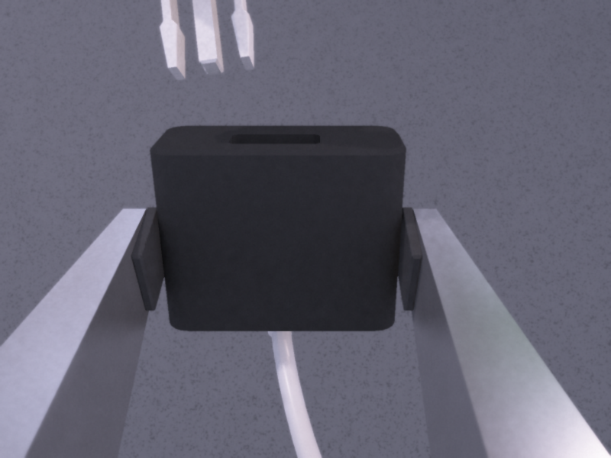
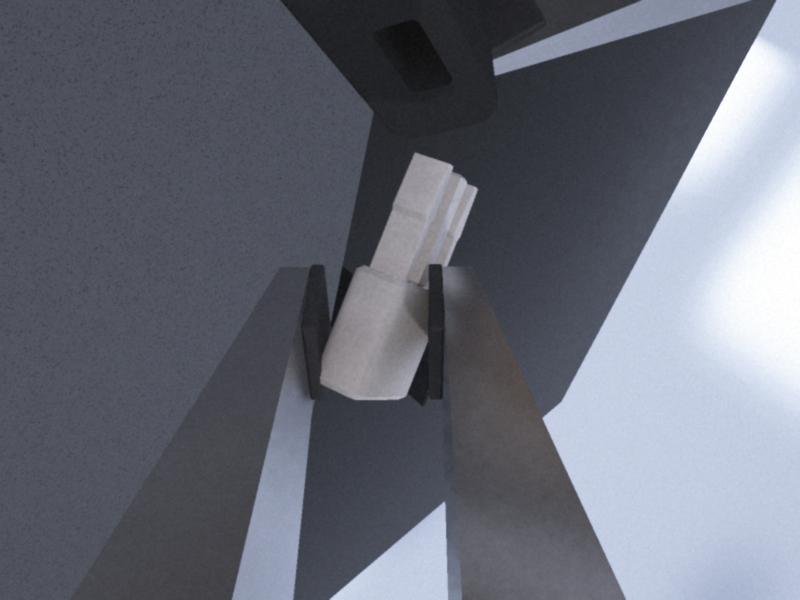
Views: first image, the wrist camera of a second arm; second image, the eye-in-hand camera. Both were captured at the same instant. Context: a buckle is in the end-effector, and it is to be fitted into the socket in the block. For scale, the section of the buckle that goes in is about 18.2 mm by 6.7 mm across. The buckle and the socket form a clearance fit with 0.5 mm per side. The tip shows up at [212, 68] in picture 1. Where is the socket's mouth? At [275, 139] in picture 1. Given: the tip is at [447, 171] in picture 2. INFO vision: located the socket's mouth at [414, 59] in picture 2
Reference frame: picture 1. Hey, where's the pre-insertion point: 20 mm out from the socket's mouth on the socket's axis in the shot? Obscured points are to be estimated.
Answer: [272, 40]
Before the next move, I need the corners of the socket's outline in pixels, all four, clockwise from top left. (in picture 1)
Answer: [232, 134], [319, 134], [320, 143], [227, 143]
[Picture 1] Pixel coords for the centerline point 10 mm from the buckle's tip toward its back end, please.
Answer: [206, 22]
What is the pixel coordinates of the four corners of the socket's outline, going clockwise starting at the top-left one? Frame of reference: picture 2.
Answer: [369, 32], [416, 17], [455, 82], [413, 94]
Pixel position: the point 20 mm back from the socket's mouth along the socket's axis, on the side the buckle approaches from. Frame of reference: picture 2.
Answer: [425, 171]
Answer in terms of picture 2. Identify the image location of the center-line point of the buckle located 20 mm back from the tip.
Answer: [404, 281]
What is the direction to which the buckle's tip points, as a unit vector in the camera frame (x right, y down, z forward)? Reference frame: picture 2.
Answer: [0.37, -0.93, -0.04]
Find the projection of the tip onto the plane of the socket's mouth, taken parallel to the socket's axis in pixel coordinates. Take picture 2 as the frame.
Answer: [440, 96]
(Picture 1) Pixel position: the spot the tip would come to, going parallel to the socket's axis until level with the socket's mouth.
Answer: [216, 139]
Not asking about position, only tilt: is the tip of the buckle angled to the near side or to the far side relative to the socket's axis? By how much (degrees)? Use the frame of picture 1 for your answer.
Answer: 32 degrees to the near side
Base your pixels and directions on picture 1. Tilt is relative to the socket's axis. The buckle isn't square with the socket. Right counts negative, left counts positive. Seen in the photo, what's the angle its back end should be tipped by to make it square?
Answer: -4°
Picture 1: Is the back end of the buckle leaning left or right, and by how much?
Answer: Left, 4°
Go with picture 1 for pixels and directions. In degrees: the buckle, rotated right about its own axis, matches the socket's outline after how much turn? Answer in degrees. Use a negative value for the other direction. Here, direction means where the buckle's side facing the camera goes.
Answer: 1
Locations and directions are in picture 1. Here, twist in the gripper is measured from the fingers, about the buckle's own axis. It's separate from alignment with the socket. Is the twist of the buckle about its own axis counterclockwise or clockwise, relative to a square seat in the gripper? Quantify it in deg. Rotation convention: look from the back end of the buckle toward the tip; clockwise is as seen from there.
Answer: 22 degrees counterclockwise
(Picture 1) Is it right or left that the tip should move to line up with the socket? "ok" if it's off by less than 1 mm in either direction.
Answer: right
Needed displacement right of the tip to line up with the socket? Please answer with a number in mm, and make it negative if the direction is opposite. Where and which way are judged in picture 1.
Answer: 12
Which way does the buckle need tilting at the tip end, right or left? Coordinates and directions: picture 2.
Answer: Left
